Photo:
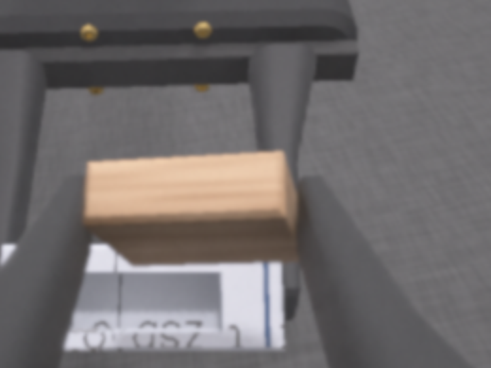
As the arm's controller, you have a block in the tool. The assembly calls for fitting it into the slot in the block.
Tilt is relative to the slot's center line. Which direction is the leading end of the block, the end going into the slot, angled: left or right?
right
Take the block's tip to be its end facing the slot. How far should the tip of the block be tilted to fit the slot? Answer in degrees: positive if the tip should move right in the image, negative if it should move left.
-12°
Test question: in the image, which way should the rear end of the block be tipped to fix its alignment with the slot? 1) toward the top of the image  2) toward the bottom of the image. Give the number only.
2
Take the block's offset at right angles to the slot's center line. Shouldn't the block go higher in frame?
No
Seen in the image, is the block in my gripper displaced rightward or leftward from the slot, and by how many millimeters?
Rightward, 14.9 mm
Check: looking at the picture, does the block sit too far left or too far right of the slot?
Too far right
